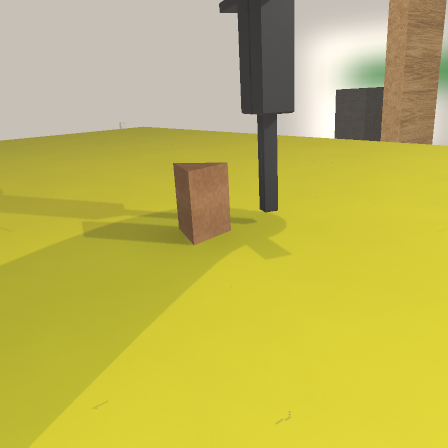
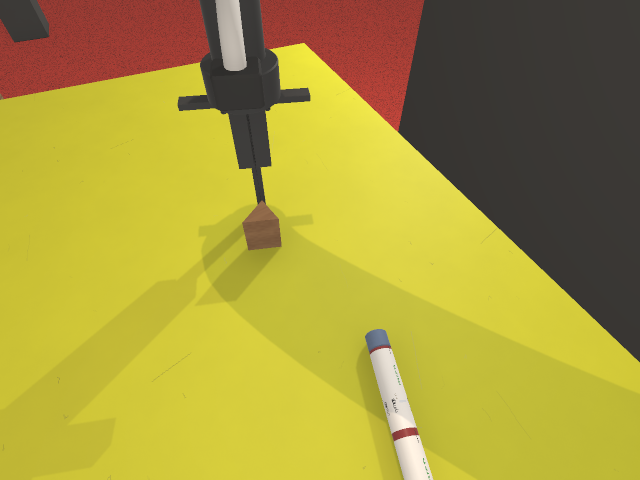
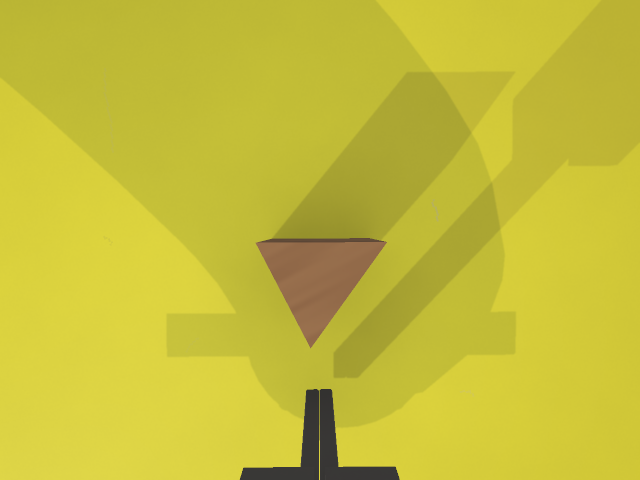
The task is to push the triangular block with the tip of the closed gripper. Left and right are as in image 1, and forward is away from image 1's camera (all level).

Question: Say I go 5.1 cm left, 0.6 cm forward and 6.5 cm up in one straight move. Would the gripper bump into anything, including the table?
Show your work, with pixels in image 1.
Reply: Path of the gripper's tip: (268, 210) to (178, 105)
Height above the table: 0.8 cm to 7.3 cm
Nothing is in the way.
Answer: No.
